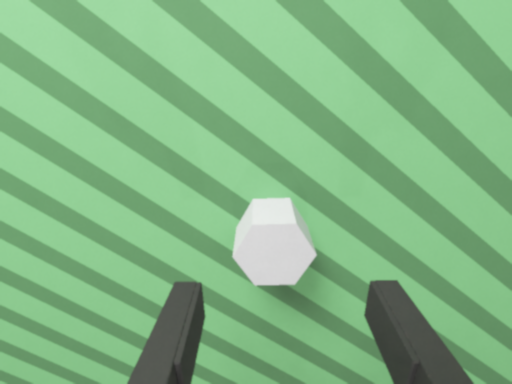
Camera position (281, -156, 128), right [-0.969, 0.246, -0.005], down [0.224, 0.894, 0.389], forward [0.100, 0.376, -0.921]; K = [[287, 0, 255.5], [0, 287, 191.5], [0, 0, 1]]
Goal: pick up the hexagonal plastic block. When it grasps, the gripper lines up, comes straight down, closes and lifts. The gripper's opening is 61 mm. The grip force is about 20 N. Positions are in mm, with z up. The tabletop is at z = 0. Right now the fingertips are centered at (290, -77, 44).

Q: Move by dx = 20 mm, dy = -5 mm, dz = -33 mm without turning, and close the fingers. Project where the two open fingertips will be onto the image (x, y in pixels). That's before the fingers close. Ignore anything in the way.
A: (172, 249) and (299, 248)

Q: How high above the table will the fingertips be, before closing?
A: 11 mm

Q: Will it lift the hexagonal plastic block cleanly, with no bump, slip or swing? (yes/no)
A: no

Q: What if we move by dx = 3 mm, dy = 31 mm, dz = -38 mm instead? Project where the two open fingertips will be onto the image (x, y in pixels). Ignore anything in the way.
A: (228, 292) and (342, 291)

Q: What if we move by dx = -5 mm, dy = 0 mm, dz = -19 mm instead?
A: (221, 265) and (362, 263)

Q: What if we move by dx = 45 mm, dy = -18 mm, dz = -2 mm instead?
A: (75, 280) and (238, 279)

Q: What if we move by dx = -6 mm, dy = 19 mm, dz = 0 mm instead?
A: (232, 332) and (386, 331)

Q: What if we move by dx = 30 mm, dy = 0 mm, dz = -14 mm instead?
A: (143, 288) and (285, 287)
